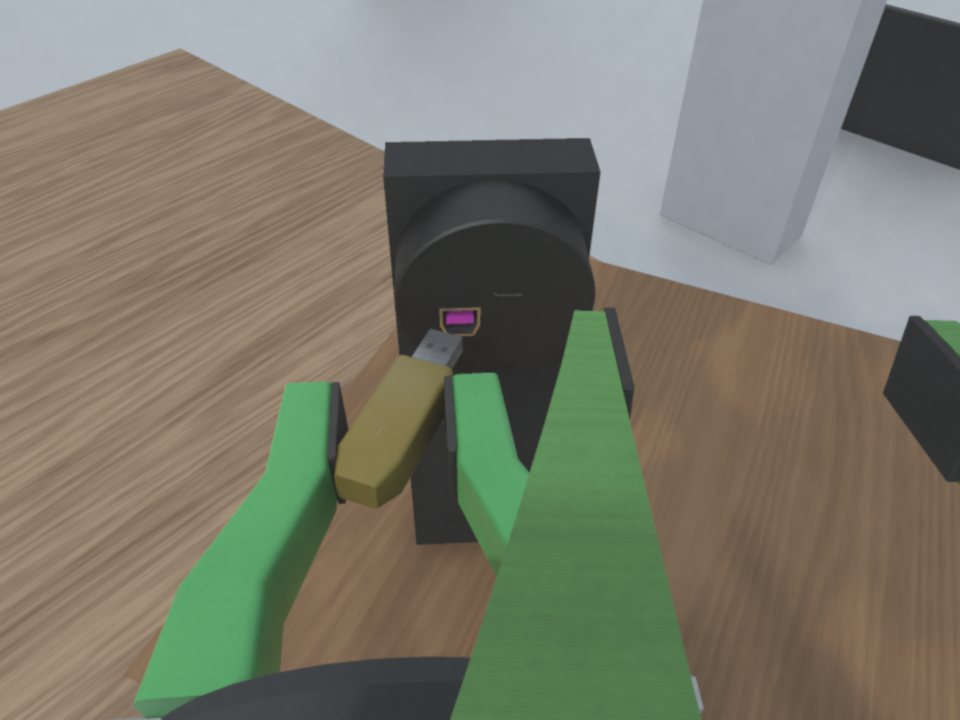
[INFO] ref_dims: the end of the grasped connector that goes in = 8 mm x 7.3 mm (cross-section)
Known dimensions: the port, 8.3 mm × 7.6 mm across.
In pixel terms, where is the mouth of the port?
[460, 322]
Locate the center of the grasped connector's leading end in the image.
[446, 343]
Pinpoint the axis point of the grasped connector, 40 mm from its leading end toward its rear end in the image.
[370, 469]
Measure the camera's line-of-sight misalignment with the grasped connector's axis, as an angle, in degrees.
46.4°
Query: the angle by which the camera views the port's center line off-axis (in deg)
41.7°
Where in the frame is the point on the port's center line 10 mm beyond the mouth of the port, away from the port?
[461, 351]
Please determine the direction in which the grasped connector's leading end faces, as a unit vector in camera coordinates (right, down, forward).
[0.35, -0.63, 0.69]
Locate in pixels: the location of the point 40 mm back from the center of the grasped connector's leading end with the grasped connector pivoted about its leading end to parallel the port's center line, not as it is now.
[452, 483]
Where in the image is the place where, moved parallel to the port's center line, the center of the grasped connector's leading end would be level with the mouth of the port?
[446, 324]
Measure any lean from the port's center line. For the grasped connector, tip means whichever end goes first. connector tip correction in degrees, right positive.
-23.6
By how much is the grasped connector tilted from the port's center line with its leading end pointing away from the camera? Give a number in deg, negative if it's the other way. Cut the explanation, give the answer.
2.4
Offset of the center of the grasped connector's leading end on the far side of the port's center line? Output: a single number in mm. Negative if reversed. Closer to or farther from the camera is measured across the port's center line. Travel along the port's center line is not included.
0.6
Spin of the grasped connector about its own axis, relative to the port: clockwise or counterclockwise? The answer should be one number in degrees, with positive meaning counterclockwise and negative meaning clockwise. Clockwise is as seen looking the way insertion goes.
0.0
